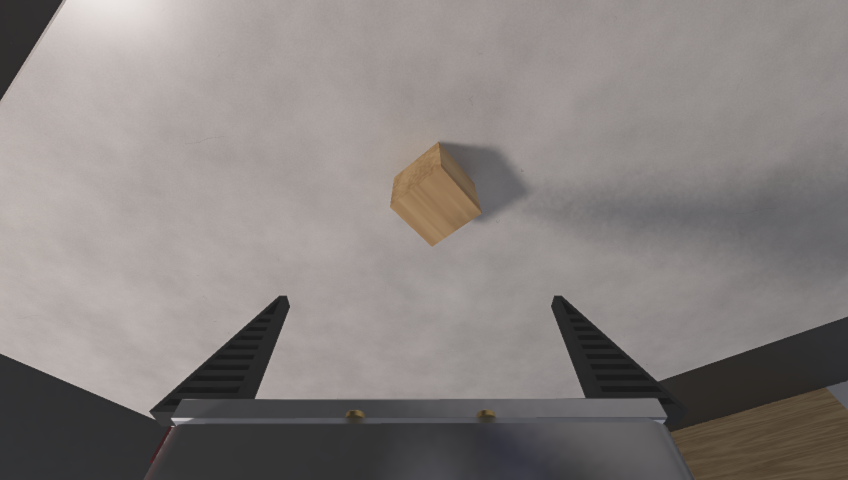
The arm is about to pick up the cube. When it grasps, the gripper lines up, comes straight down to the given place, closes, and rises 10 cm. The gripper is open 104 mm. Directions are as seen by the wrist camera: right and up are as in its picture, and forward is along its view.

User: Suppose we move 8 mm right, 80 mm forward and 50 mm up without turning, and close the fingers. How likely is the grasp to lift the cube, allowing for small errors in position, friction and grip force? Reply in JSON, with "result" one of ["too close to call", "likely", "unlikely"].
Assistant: {"result": "likely"}
